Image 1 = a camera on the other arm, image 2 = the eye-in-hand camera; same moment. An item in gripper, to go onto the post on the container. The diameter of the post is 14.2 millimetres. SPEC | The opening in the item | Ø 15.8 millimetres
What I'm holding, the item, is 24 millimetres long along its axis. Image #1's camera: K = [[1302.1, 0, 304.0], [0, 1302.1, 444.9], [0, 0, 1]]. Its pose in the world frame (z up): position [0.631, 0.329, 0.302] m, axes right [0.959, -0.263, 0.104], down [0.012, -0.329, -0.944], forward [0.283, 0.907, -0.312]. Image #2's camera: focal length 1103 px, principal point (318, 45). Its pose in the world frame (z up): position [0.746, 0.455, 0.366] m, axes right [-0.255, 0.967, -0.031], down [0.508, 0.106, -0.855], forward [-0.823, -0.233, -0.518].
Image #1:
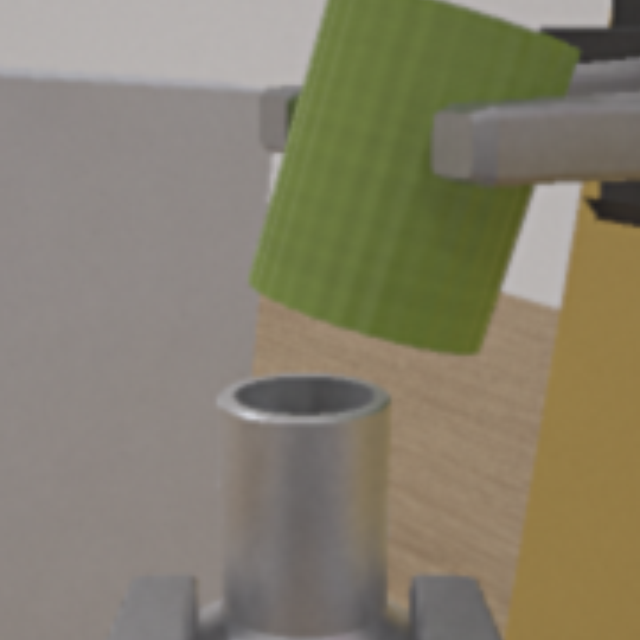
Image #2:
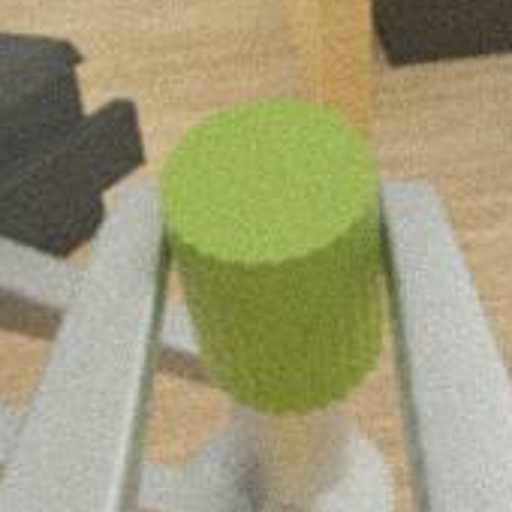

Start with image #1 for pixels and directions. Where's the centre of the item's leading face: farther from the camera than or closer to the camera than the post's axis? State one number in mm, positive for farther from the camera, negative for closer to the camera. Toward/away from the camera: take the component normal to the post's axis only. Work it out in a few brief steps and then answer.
Image #1: leading end at (364, 314), post at (304, 394)
Image #2: leading end at (292, 329), post at (289, 335)
Let g be the gap along the axis, d the offset away from image #1's camera, and s the offset to the right in image #1
s ≈ 4.9 mm
In image #1 it looks 6.6 mm out along the axis: 0.96 g + 0.28 d - 0.01 s = 6.6
In image #2 it looks 0.2 mm across the axis (right is positive): 0.85 d - 0.53 s = 0.2
Solving: g = 6.0 mm, d = 3.3 mm
Answer: +3.3
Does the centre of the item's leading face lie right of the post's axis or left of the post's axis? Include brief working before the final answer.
Leading end at (364, 314), post at (304, 394)
Gap along the axis ≈ 6.0 mm
Pushed straight on, it lands at (363, 384)
Its miss has a component of 58.6 px right
Scale that way ≈ 12.07 px/mm
Offset = 58.6 / 12.07 = 4.9 mm
Answer: Right
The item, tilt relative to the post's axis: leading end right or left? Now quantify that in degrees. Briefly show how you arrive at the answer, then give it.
Leading end at (364, 314)
20 mm back along its center line: (438, 73)
If it were straight, that would be at (367, 62)
The difference has a component of 71.6 px right
At about 12.8 px/mm, that's 71.6 / 12.8 = 5.6 mm
Its rear end leans asin(5.6 / 20) = 16° that way, so its leading end points left
Answer: 16° left
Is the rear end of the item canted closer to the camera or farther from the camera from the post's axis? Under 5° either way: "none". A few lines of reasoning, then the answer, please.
If it were straight, the item would be seen about 78° from end-on
It's seen about 81° from end-on
Its rear end leans 81 - 78 = 3° farther from the camera, so its leading end points closer to the camera
Answer: none
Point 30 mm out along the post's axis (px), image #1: (304, 7)
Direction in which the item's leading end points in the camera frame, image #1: [-0.28, 0.93, 0.26]
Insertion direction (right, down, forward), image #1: [0.00, 0.95, 0.31]
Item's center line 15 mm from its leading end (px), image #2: (277, 240)
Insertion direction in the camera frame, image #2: [-0.02, 0.90, 0.44]
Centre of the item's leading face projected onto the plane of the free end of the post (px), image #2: (291, 372)
